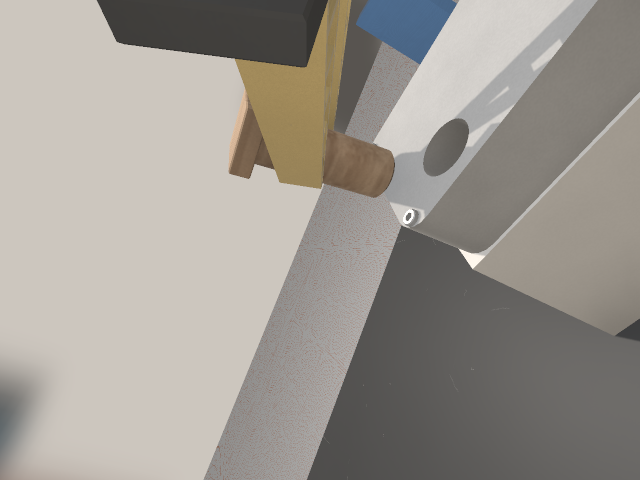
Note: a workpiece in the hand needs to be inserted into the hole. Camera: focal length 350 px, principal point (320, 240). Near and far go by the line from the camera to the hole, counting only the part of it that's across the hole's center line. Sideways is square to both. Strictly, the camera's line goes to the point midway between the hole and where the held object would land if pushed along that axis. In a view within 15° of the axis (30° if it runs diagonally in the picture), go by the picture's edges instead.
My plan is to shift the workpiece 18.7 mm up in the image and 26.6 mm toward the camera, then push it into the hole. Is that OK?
No. Swing the workpiece's rear end 6° up in the image and 3° away from the camera, pivoting on its leading end. Then make that move, and guide it straight in.
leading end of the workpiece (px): (382, 174)
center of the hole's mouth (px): (444, 147)
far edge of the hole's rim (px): (429, 142)
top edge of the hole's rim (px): (460, 118)
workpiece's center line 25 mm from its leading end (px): (329, 157)
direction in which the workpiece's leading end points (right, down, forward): [0.91, 0.20, 0.37]
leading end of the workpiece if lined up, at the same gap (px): (437, 143)
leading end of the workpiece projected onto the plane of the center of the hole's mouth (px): (388, 177)
